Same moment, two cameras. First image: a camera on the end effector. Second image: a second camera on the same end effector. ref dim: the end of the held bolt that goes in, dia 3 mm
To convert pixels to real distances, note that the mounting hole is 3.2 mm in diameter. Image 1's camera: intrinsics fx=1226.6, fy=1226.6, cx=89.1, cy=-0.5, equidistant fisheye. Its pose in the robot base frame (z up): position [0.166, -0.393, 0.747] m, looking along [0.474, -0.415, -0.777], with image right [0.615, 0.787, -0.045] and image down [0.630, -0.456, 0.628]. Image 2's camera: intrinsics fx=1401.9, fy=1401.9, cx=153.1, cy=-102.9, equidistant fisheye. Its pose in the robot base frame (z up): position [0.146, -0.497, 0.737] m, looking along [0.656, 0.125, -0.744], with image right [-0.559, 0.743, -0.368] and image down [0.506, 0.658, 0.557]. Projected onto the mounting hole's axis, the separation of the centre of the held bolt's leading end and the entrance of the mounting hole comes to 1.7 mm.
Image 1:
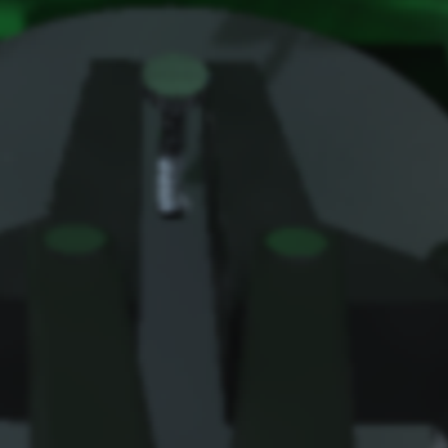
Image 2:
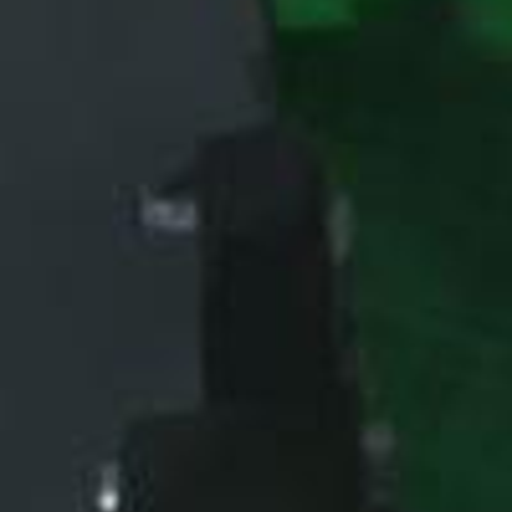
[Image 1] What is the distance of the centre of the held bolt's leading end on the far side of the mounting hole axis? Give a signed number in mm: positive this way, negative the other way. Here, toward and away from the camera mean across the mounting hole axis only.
-1
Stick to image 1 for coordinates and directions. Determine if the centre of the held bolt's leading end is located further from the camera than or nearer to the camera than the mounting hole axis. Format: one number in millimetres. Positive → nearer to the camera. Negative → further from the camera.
1
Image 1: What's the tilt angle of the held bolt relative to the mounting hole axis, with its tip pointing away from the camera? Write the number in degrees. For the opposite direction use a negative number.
-1
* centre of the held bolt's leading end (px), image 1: (169, 203)
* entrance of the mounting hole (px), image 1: (173, 207)
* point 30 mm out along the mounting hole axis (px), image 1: (180, 18)
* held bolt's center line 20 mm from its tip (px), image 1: (175, 78)
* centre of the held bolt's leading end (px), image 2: (152, 214)
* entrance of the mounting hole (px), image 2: (141, 210)
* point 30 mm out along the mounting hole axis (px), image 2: (417, 233)
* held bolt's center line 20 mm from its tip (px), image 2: (335, 228)
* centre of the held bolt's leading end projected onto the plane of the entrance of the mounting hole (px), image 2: (137, 213)
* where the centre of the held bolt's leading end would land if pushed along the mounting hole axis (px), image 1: (169, 212)
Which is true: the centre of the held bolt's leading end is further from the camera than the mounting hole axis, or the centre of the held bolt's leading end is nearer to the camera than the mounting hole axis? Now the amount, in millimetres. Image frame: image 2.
nearer, 1 mm
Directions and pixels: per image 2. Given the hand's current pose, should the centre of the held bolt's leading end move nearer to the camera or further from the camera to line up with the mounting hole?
further
